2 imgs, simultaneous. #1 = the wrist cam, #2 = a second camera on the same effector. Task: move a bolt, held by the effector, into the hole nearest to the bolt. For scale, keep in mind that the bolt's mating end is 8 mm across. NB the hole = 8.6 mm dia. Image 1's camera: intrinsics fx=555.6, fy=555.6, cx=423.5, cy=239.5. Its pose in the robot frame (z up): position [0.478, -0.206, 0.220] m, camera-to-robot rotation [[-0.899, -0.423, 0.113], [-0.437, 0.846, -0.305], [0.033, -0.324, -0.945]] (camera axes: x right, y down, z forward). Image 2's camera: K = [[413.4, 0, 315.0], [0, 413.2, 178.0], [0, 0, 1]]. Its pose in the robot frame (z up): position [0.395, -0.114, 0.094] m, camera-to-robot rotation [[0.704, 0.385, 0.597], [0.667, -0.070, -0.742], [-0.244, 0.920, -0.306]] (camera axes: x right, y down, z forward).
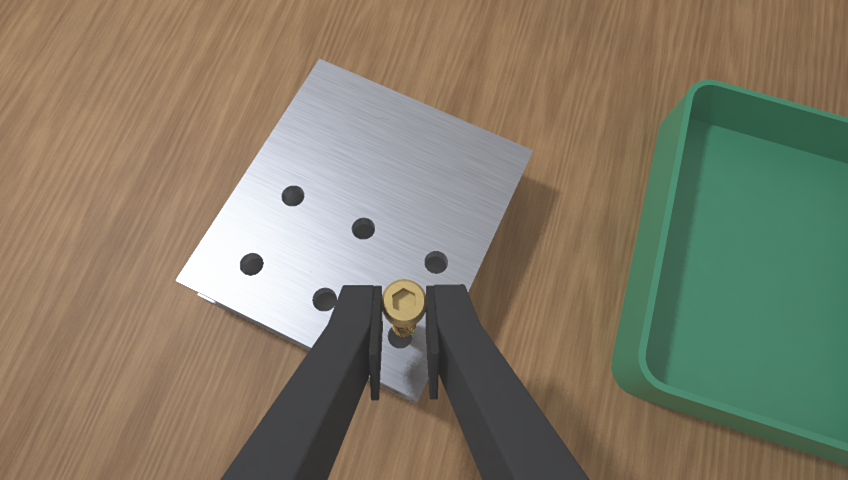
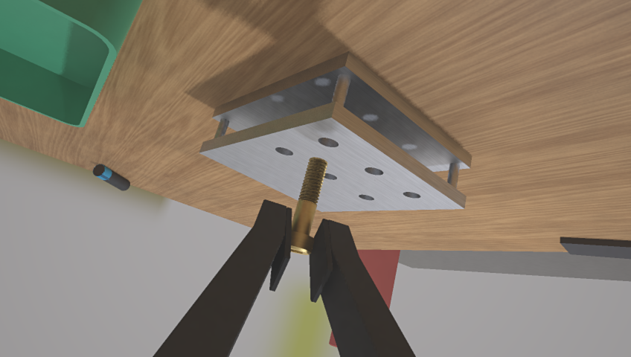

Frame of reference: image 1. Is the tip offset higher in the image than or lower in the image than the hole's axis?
higher
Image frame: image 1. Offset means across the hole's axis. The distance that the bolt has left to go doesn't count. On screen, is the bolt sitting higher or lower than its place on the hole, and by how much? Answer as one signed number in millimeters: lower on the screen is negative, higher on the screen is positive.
+2.2 mm
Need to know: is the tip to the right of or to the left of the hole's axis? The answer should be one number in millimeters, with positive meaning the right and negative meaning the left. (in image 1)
1.4
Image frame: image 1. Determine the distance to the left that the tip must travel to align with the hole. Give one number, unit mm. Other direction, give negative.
1.4
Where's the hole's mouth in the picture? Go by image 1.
(400, 336)
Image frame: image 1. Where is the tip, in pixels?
(404, 325)
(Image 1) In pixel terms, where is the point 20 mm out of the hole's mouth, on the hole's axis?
(399, 325)
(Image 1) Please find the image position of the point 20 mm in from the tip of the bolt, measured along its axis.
(404, 313)
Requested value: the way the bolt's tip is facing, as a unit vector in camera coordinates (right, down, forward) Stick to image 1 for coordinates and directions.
[-0.03, 0.32, 0.95]
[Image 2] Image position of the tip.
(318, 160)
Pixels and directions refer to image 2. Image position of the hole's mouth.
(328, 142)
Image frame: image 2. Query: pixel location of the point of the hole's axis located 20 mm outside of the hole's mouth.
(316, 188)
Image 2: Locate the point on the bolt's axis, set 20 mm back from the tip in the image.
(306, 207)
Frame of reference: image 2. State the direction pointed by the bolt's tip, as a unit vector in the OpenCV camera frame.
[0.24, -0.92, 0.31]
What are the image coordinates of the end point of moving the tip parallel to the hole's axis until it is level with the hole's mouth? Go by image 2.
(323, 143)
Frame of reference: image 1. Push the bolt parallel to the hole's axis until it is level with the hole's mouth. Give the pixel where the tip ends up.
(404, 329)
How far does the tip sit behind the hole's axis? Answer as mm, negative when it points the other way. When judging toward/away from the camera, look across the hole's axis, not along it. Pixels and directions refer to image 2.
1.9
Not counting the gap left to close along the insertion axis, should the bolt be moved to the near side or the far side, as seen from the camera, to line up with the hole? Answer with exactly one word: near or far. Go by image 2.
near
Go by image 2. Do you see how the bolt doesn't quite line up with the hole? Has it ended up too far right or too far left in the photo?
It's ended up too far left.
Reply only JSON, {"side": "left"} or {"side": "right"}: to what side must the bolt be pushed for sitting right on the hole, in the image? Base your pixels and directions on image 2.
{"side": "right"}
